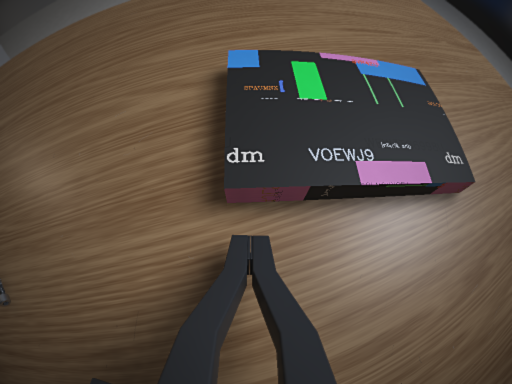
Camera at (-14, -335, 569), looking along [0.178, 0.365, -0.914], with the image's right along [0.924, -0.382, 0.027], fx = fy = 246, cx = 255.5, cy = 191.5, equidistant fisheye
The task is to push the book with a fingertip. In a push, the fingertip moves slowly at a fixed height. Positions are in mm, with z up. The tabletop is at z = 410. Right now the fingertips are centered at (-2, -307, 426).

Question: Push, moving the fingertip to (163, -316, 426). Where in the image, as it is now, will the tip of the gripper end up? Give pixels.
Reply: (436, 170)

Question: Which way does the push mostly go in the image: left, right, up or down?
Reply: right

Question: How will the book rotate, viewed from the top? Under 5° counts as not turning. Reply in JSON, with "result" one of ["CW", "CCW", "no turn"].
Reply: {"result": "CCW"}

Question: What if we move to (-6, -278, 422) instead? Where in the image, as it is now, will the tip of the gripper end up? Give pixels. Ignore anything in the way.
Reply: (227, 206)

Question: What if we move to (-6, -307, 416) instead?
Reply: (243, 249)
